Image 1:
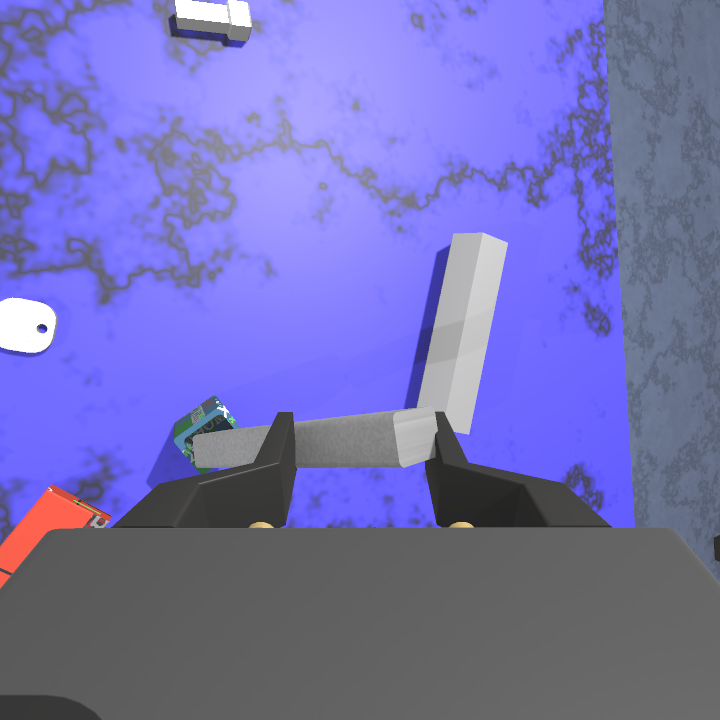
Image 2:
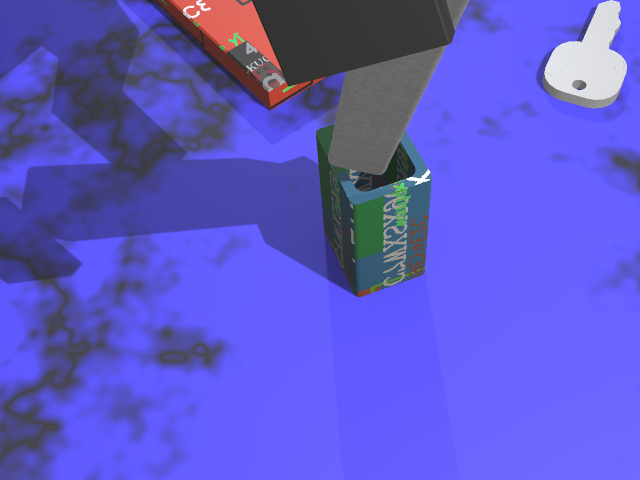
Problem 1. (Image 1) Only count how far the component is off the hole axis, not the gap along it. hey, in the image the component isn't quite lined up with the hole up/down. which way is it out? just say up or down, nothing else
down

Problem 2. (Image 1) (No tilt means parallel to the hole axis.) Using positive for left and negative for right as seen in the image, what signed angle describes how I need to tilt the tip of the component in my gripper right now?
-24°

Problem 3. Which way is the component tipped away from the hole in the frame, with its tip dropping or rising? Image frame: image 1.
dropping

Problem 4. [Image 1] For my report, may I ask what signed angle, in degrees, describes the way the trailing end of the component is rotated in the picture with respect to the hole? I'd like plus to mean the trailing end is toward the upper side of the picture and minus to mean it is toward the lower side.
+11°

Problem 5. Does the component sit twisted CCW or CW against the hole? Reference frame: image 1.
It sits twisted 32° CW.
